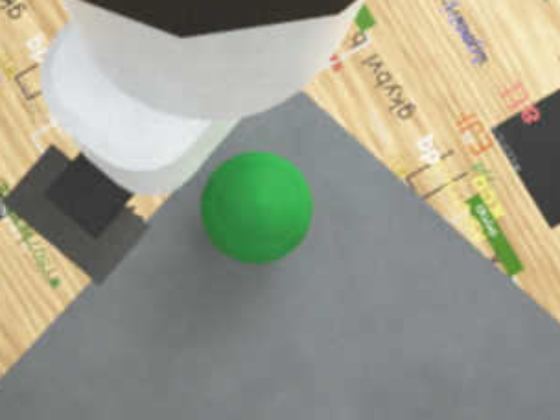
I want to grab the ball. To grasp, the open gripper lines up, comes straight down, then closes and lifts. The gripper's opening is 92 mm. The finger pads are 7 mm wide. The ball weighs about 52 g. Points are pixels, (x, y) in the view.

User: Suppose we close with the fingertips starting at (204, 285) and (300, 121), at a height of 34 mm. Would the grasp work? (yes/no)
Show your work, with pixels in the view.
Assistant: Way in: clear.
The fingers overlap it by 21 mm from their tips.
Width at the pads: 52 mm
Once gripped, the pads press on it about 10° from head-on.
Weight: about 52 g
Center of mass: (256, 208), 3 mm horizontally from the middle of where it's gripped
The pads can hold that.
Answer: yes
